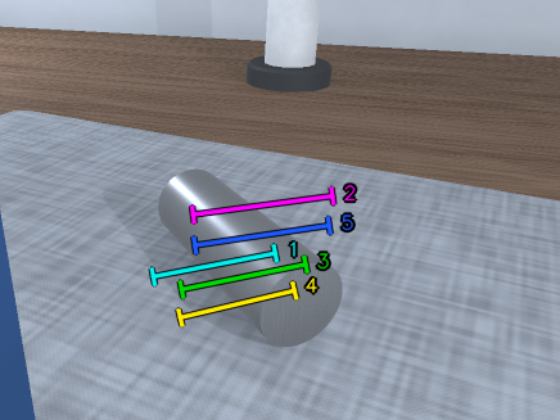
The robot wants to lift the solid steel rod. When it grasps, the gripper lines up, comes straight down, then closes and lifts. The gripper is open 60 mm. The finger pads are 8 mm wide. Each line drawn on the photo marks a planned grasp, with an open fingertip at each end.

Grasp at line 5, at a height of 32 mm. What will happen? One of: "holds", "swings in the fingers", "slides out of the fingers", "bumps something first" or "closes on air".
slides out of the fingers
